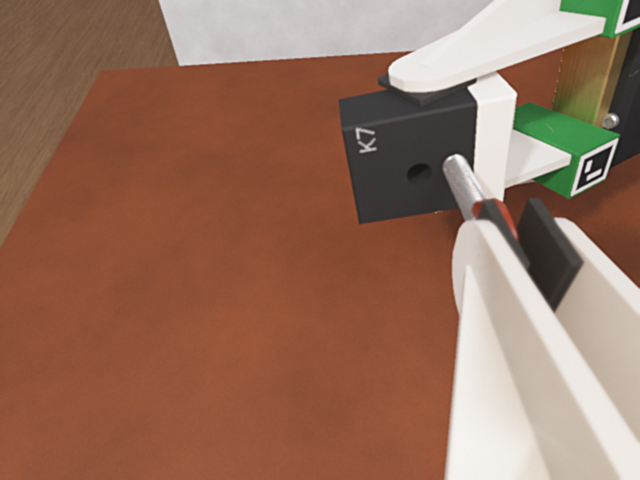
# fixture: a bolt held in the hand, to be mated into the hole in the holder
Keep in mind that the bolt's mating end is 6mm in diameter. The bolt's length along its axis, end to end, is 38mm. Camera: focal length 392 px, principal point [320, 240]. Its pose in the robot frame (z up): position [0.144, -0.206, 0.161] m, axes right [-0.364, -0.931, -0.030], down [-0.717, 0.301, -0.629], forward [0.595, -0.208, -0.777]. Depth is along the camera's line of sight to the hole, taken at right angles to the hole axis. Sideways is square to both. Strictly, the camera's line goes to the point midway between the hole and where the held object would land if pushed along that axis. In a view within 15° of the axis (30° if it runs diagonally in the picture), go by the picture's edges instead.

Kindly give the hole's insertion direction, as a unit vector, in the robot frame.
[0.92, -0.35, -0.15]
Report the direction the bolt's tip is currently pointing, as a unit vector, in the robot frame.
[0.92, -0.35, -0.15]
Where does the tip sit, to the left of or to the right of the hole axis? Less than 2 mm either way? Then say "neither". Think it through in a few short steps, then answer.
Tip at [454, 164], hole at [419, 174]
Gap along the axis ≈ 1.5 mm
Pushed straight in, it lands at [452, 161]
Its miss has a component of 35.9 px to the right
Scale that way ≈ 4.1 px/mm
Offset = 35.9 / 4.1 = 8.8 mm
=> right
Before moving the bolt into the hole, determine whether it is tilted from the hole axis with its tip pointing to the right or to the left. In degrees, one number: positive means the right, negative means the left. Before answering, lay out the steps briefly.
Tip at [454, 164]
10 mm back along its center line: [465, 187]
If it were straight, that would be at [465, 187]
The difference has a component of 0.0 px to the right
At about 4.61 px/mm, that's 0.0 / 4.61 = 0.0 mm
Its tail end leans asin(0.0 / 10) = 0° that way
=> 0
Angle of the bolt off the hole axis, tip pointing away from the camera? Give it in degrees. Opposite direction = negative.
0
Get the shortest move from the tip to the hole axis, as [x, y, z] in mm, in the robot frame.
[2.4, 7.7, -3.4]
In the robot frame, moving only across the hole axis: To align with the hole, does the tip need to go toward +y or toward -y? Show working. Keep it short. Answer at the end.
Move to the right ≈ -8.8 mm, along [-0.25, -0.85, 0.45]
Move further from the camera ≈ -0.7 mm, along [-0.29, -0.38, -0.88]
y: -8.8 × -0.85 + -0.7 × -0.38 = 7.7 mm
=> +y
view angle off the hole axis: 36 degrees
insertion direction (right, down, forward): [0.00, -0.67, 0.74]
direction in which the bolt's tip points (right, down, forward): [0.00, -0.67, 0.74]
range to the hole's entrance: 10.7 cm
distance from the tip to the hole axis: 8.8 mm
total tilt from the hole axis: 0 degrees
